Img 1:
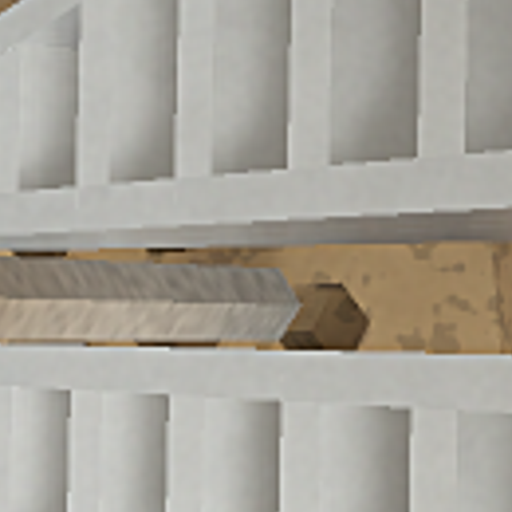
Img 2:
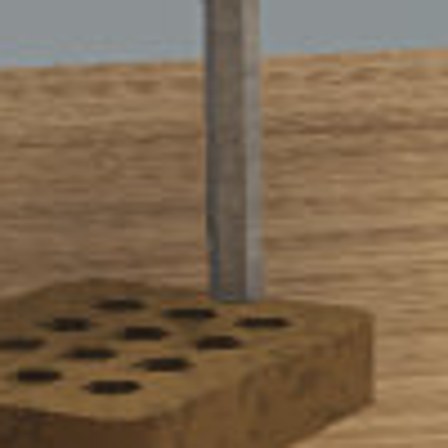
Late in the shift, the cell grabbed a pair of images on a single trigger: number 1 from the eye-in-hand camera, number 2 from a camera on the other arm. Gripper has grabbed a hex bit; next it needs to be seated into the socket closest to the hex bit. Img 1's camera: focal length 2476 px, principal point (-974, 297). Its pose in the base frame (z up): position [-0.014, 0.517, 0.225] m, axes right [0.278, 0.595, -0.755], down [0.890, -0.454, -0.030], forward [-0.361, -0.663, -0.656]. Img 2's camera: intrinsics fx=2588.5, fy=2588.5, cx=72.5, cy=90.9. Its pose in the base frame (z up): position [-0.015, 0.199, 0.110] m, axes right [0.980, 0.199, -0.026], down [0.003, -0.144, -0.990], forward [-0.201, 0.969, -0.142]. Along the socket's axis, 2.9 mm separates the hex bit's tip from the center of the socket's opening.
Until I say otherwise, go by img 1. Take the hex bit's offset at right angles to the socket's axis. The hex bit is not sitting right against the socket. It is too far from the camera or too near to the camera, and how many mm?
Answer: Too far from the camera, by 3 mm.
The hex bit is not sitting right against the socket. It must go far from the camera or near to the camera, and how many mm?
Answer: Near to the camera, by 3 mm.
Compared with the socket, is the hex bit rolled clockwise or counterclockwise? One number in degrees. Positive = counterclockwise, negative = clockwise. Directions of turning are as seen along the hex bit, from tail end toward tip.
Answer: -5
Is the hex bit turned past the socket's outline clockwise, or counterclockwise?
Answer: clockwise
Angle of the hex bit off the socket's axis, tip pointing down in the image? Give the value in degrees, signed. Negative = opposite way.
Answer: -1
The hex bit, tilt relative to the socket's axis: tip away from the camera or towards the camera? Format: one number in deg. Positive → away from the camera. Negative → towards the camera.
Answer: -1
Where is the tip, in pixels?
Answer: (260, 304)
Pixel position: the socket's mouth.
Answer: (320, 325)
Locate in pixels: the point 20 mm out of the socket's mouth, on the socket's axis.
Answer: (188, 318)
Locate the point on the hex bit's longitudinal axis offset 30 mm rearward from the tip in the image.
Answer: (34, 299)
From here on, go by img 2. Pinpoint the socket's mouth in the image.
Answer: (262, 323)
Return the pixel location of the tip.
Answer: (236, 299)
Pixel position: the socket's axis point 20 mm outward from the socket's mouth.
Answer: (259, 131)
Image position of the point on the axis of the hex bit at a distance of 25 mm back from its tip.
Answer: (231, 57)
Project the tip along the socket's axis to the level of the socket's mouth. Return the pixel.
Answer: (236, 327)
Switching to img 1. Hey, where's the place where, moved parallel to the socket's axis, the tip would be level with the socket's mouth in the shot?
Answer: (278, 305)
